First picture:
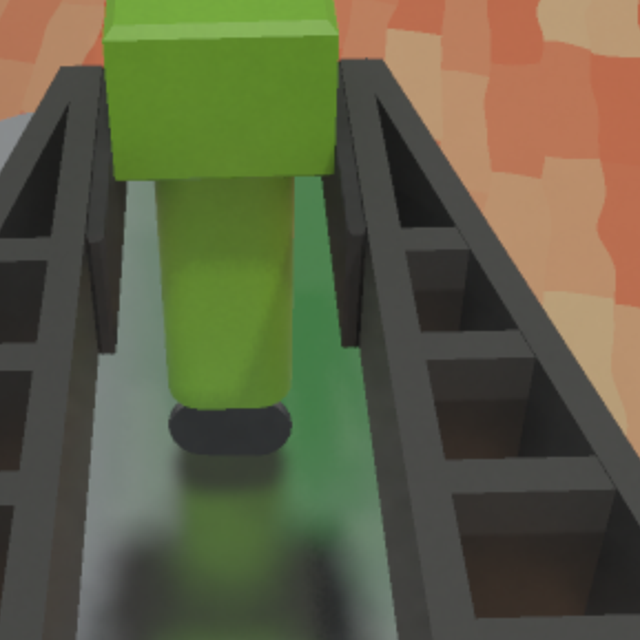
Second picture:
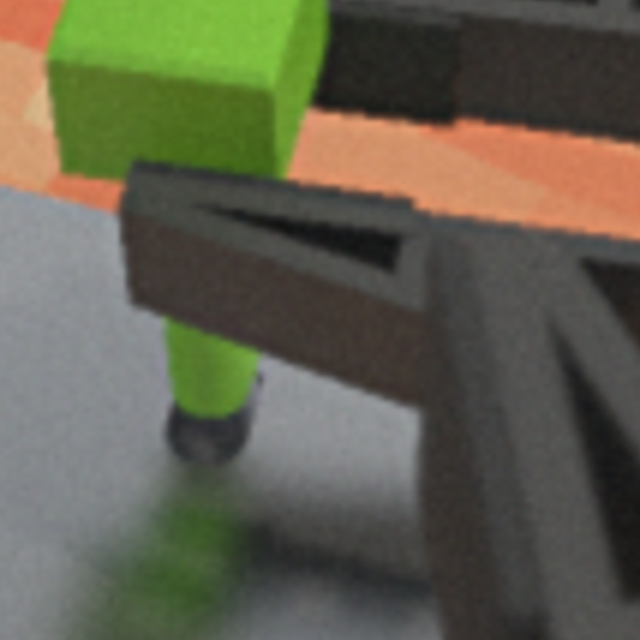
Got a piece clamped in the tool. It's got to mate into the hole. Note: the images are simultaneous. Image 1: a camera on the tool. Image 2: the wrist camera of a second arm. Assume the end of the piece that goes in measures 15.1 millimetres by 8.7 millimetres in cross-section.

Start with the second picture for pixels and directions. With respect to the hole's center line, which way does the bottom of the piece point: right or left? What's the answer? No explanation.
Right
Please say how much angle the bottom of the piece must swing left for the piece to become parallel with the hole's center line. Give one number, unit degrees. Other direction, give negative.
+6
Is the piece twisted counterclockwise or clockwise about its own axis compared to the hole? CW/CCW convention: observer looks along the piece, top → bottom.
Counterclockwise
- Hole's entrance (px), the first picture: (230, 423)
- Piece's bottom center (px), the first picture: (229, 381)
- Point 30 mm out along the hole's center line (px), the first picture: (228, 270)
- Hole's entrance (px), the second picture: (214, 407)
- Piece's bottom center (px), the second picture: (217, 360)
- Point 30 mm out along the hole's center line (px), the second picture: (231, 239)
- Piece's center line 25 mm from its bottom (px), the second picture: (204, 211)
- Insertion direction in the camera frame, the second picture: [-0.02, 0.58, 0.82]
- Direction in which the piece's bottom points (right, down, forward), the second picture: [0.09, 0.59, 0.80]
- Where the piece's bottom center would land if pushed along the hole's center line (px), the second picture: (213, 407)
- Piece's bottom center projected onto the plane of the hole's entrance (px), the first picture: (230, 422)
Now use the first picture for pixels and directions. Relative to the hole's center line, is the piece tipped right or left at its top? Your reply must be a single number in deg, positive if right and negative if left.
-1
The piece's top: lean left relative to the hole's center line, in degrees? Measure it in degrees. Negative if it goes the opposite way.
+1
